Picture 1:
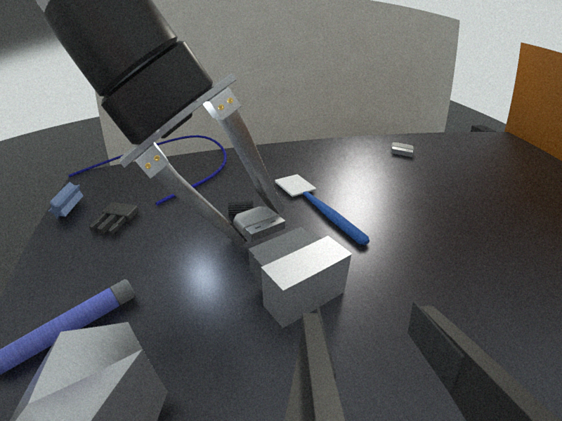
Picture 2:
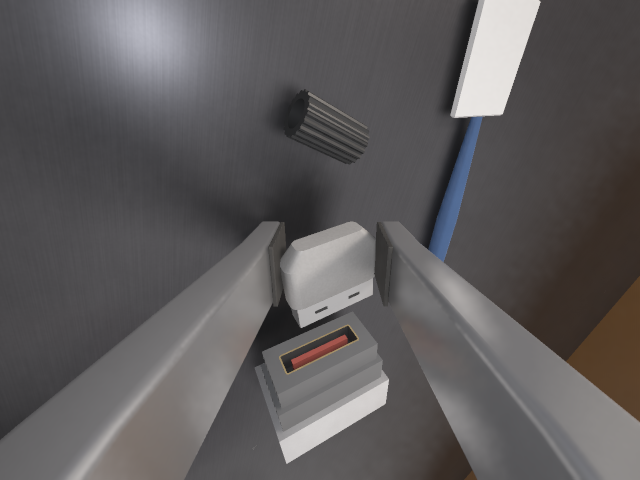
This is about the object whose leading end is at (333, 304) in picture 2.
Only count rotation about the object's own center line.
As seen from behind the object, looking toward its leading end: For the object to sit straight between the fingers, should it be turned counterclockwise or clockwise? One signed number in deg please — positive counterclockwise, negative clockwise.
-29

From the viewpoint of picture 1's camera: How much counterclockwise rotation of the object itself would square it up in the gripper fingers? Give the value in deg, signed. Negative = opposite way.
29
